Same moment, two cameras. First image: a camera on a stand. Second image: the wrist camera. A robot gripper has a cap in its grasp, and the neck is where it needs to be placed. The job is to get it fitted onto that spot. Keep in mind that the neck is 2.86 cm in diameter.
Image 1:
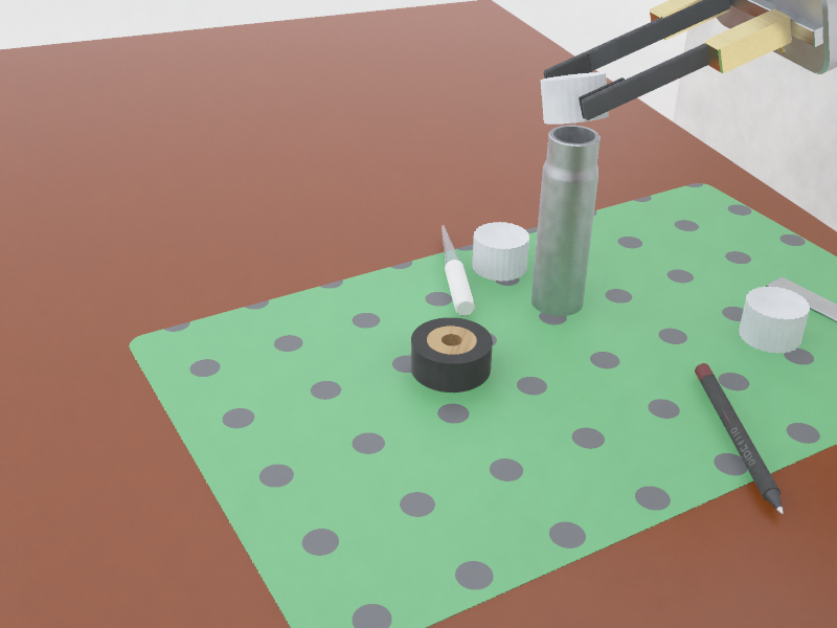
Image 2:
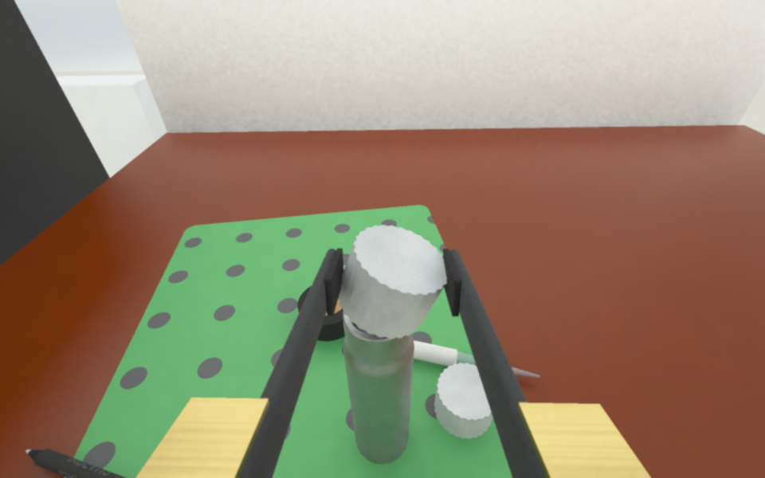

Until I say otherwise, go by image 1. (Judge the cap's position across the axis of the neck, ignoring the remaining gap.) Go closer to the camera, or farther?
Closer.

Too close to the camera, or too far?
Too far.

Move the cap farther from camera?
No

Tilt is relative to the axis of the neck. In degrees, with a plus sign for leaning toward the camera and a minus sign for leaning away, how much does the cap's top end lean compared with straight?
-16.3°

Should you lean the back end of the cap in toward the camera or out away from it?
toward

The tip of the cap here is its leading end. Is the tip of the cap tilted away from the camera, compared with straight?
No

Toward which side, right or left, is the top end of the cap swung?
left

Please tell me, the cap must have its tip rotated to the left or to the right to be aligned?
To the left.
